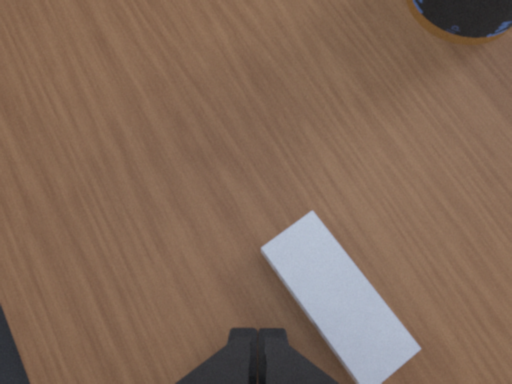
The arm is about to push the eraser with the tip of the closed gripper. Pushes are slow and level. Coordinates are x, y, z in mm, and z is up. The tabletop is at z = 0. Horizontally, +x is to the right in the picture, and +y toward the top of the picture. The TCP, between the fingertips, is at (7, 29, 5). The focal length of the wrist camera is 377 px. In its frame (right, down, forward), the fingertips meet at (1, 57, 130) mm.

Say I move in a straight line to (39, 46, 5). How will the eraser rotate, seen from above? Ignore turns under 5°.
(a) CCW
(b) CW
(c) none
a
